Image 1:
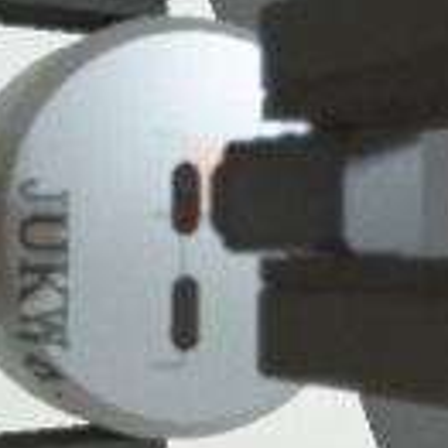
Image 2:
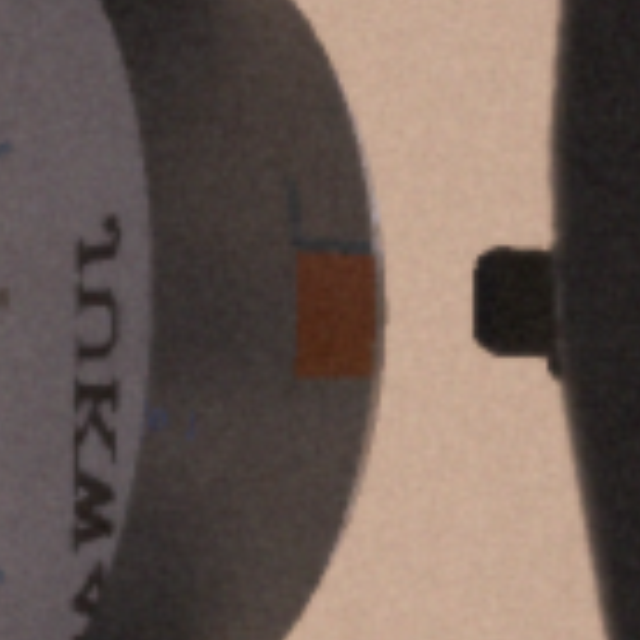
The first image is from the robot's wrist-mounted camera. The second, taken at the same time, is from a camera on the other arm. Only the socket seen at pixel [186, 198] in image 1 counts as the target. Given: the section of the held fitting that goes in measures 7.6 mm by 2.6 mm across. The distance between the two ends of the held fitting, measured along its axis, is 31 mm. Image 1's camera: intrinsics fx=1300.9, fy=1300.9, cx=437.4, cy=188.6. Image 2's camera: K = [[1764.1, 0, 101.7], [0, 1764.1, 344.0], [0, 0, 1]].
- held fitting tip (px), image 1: [218, 199]
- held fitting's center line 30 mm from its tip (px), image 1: [377, 189]
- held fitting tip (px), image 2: [483, 300]
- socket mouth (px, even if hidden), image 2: [210, 280]
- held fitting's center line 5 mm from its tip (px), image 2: [541, 303]
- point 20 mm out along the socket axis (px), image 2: [455, 292]
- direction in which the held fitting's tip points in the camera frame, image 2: [-0.90, -0.04, -0.43]
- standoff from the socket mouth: 18.8 mm
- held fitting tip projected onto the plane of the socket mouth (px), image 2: [246, 288]
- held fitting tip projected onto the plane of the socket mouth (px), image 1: [146, 204]
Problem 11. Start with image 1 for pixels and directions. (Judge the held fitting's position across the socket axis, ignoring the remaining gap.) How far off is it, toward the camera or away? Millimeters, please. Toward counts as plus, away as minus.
+4.8 mm
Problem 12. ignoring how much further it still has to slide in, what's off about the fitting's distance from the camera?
it's too close
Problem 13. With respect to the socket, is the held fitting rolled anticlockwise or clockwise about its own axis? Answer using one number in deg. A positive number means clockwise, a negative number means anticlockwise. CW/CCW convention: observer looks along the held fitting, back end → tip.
0
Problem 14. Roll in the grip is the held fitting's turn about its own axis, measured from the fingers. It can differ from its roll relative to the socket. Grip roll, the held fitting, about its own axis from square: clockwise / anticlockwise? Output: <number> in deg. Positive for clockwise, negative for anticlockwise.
0
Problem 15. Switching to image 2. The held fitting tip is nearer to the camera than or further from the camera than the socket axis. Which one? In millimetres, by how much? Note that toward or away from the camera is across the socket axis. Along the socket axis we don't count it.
nearer, 4.8 mm
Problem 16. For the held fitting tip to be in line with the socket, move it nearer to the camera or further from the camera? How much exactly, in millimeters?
further, 4.8 mm
